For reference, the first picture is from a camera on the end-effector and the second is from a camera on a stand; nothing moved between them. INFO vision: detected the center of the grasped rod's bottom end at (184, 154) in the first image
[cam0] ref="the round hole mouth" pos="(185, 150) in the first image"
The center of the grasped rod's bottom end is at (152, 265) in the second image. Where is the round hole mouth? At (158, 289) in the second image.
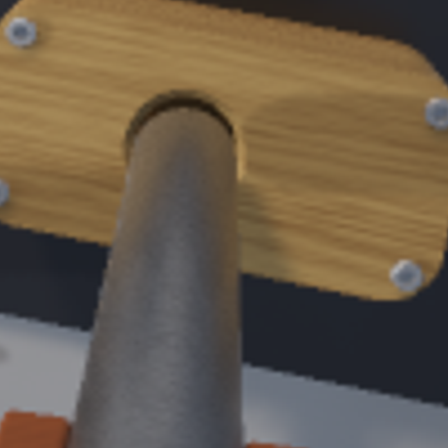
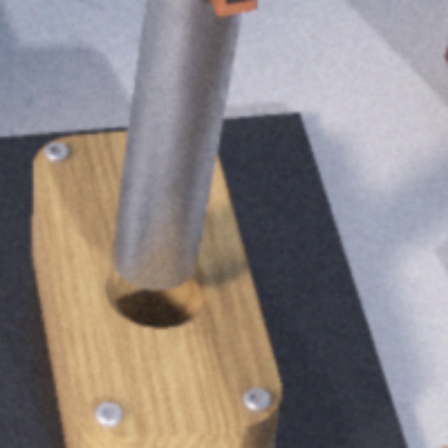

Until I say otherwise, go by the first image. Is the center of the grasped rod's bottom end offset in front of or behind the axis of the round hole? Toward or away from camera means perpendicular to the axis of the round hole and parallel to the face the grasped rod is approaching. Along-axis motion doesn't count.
in front
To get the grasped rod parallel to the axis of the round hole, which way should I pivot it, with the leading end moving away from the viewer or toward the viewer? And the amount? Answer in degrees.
away, 4°
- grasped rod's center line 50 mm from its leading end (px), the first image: (169, 309)
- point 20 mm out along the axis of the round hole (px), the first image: (181, 190)
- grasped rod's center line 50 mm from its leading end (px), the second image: (183, 73)
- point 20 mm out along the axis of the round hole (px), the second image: (163, 219)
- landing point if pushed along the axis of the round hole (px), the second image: (150, 290)
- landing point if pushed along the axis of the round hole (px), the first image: (186, 141)
